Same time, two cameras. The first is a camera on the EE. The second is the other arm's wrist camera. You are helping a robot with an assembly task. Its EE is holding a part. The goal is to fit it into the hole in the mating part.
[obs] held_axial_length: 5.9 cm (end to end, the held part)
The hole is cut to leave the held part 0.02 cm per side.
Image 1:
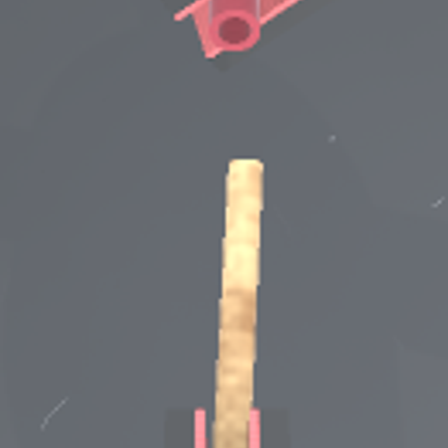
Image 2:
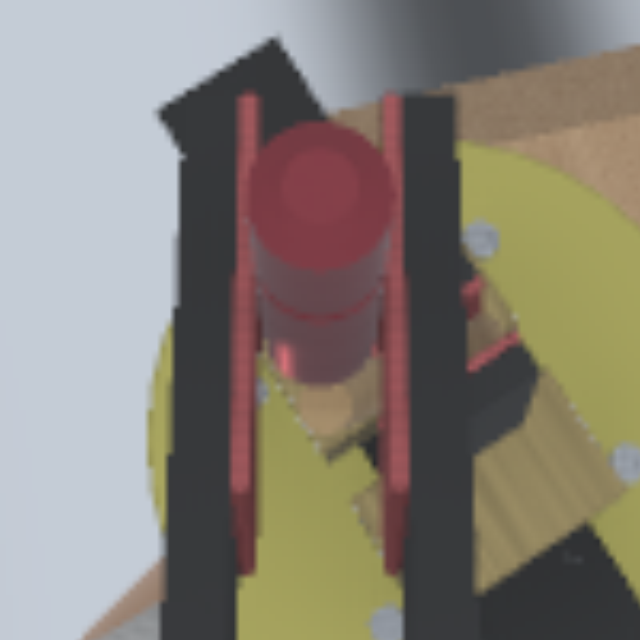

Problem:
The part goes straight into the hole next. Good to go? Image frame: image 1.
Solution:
No. Swing the part's rear end 4° to the right and 22° nearer to the camera, pivoting on its tip. Move the part 1 mm to the left. Then slide it straight in.
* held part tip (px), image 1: [245, 165]
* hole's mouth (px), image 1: [234, 30]
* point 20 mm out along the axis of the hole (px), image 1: [236, 123]
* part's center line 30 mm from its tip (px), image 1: [234, 392]
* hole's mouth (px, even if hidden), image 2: [319, 328]
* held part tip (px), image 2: [325, 406]
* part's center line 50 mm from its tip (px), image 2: [465, 345]
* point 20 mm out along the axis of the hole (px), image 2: [319, 375]
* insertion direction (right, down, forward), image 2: [0.00, -0.41, -0.91]
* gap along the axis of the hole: 28 mm
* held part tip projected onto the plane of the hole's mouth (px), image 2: [326, 344]
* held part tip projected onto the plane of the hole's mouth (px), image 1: [242, 29]
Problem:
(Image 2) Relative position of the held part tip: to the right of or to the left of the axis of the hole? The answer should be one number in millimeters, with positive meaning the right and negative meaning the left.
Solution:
0
